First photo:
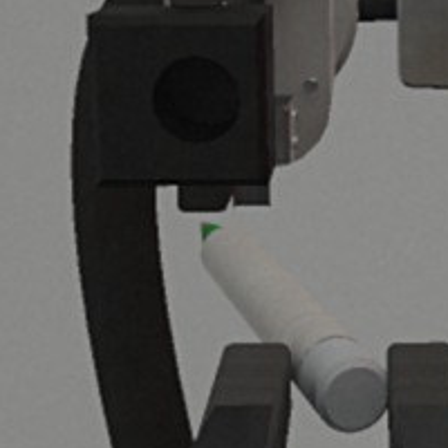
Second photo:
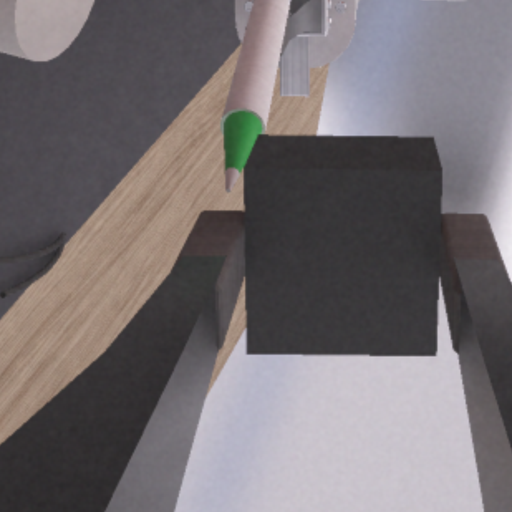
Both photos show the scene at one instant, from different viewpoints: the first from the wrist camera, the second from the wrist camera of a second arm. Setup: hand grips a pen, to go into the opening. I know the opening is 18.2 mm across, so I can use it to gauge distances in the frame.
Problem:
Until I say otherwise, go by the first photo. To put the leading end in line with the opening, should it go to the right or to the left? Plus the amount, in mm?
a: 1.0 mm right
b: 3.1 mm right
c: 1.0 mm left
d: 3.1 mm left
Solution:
c
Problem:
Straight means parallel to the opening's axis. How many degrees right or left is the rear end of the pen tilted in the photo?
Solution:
18° right.
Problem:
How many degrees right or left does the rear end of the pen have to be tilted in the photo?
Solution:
18° left.
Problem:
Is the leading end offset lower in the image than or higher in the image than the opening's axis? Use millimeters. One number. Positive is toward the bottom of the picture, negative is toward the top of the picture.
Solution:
+25.5
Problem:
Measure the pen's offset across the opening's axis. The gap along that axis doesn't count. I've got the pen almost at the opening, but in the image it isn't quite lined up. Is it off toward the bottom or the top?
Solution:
bottom
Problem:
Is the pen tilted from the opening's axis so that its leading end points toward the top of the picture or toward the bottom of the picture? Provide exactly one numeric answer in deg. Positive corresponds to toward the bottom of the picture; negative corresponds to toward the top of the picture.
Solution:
+1
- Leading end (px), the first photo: (202, 223)
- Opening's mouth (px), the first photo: (196, 100)
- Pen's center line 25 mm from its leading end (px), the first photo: (229, 253)
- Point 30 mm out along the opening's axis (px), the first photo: (175, 125)
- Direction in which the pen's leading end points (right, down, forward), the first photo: [-0.30, -0.20, 0.93]
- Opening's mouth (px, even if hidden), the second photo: (348, 199)
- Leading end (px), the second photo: (228, 190)
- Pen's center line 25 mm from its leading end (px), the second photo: (243, 126)
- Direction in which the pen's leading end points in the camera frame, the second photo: [-0.01, 0.51, -0.86]
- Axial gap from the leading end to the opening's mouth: 2.5 mm
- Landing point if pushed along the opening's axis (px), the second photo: (226, 194)
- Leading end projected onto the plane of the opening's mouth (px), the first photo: (204, 220)
